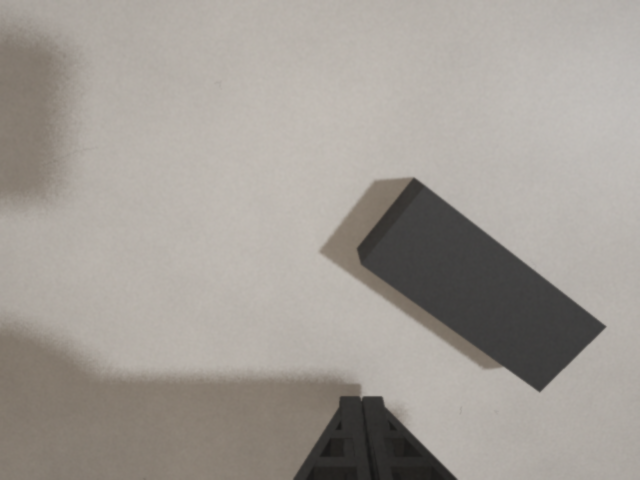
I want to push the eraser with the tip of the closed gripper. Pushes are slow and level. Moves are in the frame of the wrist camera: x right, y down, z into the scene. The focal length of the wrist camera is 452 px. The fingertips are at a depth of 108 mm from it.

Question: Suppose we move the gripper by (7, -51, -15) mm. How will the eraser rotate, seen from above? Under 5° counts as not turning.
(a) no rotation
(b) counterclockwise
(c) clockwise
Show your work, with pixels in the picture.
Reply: The push goes from (360, 412) to (403, 193).
In the picture, it goes mostly up.
The center of mass is at (477, 286).
The push's line passes left of the center of mass.
Pushing up, left of the center of mass, turns it clockwise.
Answer: c

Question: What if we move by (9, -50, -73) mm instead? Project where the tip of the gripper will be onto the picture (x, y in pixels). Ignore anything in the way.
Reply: (555, 123)

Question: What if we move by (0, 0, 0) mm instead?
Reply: (359, 412)
